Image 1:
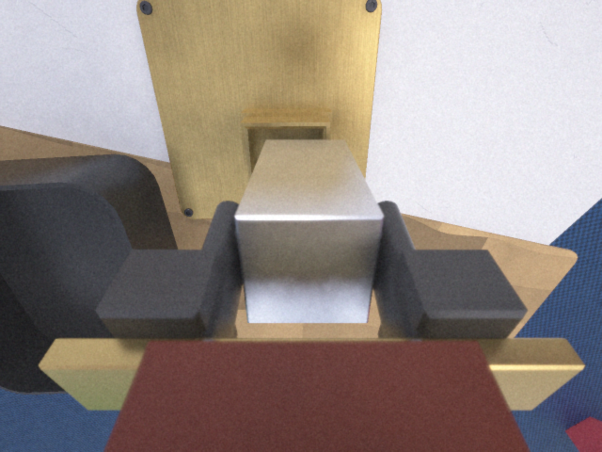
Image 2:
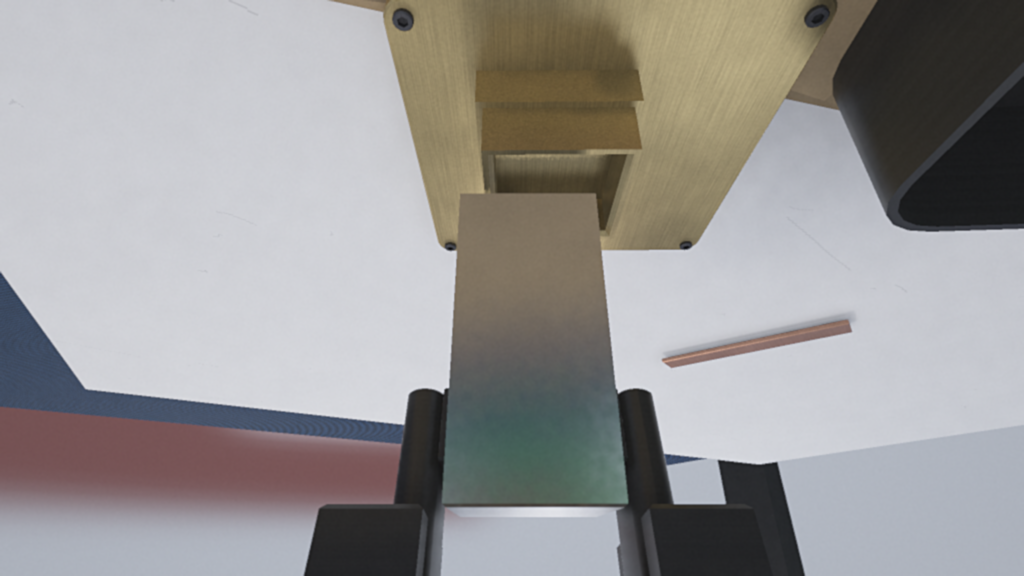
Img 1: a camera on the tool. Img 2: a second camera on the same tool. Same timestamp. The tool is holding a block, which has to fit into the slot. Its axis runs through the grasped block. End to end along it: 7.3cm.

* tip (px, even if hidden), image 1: [305, 177]
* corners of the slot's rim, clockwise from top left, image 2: [493, 158], [628, 157], [605, 234], [497, 234]
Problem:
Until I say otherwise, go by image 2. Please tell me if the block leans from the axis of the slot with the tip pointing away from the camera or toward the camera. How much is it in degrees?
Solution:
0°
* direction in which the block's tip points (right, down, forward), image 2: [0.00, -0.88, 0.47]
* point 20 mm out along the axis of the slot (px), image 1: [284, 181]
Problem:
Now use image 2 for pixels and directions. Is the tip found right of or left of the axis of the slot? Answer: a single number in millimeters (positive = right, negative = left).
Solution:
-8.9
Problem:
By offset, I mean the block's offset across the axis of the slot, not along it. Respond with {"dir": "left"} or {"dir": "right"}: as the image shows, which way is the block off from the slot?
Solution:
{"dir": "left"}
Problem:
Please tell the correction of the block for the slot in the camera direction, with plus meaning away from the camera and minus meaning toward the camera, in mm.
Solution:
+2.0 mm
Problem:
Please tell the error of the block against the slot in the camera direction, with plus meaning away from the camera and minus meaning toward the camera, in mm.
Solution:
-2.0 mm
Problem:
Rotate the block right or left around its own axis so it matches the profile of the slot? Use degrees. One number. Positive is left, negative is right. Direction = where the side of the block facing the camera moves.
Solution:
1
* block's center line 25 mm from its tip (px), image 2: [527, 310]
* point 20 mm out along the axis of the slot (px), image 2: [558, 257]
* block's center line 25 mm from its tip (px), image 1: [305, 199]
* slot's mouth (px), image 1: [286, 166]
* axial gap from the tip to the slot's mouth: 11.6 mm
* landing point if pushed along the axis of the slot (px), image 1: [304, 168]
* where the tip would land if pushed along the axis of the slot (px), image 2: [525, 197]
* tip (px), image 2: [525, 230]
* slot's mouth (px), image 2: [555, 200]
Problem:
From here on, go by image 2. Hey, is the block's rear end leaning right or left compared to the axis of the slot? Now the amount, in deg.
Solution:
0°
